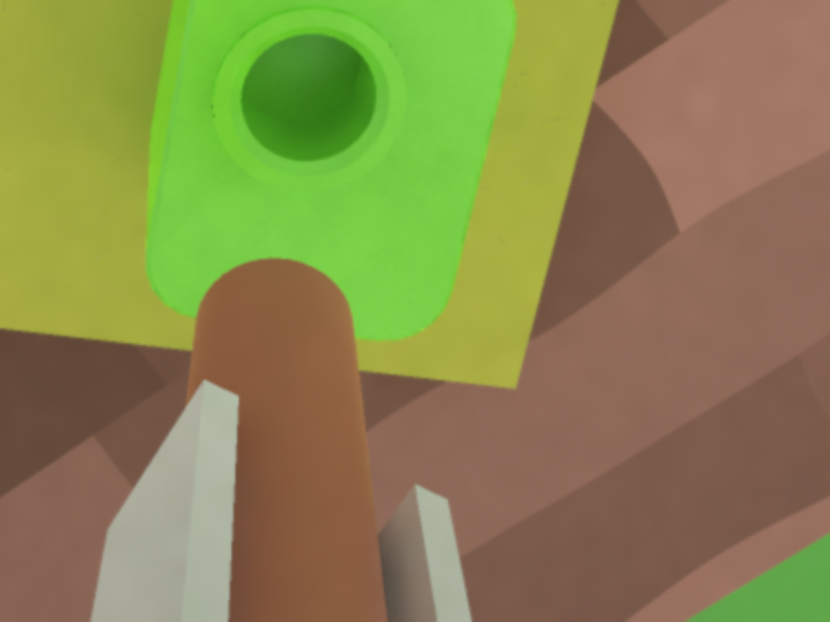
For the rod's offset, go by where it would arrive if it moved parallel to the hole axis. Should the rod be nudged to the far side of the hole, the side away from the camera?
No
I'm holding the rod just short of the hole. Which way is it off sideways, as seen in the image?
Left.
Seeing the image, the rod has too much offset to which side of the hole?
The left
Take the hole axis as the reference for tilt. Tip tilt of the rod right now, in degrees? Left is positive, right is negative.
-5°
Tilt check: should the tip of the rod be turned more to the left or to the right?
left
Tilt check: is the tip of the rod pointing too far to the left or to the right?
right
